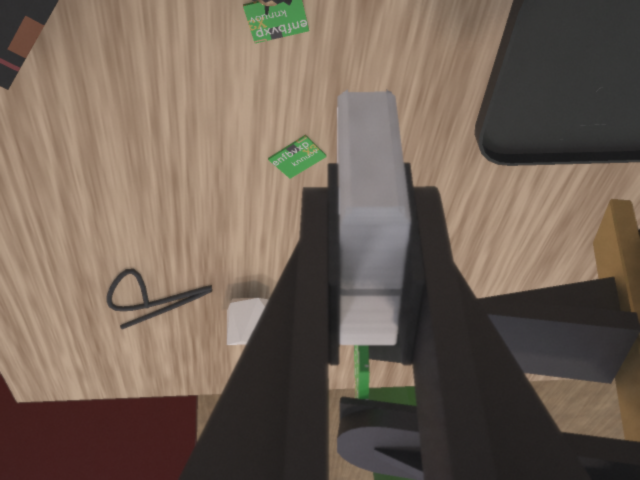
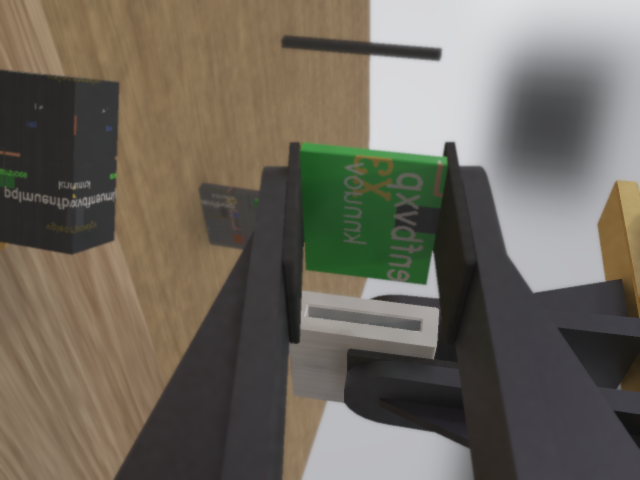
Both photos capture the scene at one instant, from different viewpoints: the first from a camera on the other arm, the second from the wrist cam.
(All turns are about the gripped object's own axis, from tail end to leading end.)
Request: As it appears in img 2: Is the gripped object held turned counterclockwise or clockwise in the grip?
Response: Clockwise

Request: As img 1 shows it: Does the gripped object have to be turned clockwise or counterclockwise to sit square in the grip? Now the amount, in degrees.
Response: Clockwise, 9°
